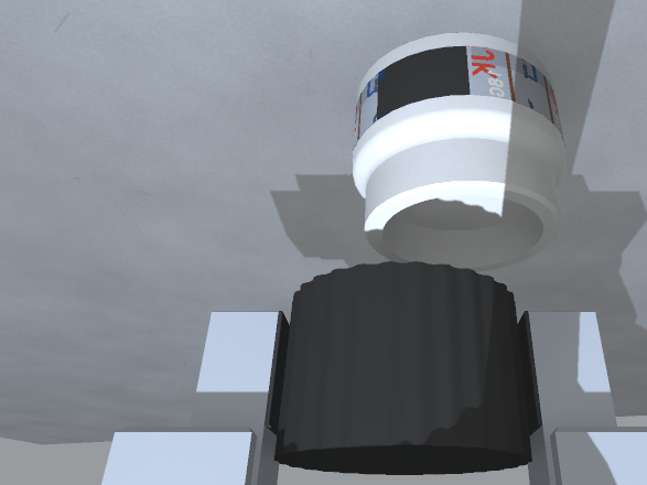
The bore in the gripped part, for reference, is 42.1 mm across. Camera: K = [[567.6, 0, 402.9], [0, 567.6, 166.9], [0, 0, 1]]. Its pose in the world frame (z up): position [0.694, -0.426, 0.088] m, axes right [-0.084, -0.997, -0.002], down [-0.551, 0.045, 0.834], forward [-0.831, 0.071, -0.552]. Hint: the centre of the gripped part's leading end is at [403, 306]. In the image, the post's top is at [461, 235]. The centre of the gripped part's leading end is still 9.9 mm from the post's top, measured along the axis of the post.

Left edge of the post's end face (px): [368, 238]
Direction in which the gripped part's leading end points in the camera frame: [0.00, -0.83, 0.55]
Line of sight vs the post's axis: 63°
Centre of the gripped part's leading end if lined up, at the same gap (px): [464, 281]
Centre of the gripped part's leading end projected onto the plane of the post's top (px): [403, 264]
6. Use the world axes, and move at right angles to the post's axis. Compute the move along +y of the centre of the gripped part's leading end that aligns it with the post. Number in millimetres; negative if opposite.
-13.2
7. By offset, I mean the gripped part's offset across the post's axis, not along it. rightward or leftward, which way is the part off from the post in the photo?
leftward
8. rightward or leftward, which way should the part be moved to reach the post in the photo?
rightward
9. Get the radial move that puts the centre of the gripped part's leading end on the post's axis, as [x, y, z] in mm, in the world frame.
[13.5, -13.2, 0.0]
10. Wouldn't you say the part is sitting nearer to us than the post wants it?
No
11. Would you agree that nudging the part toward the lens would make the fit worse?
No
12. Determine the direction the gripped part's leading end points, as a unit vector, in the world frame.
[0.00, 0.00, -1.00]
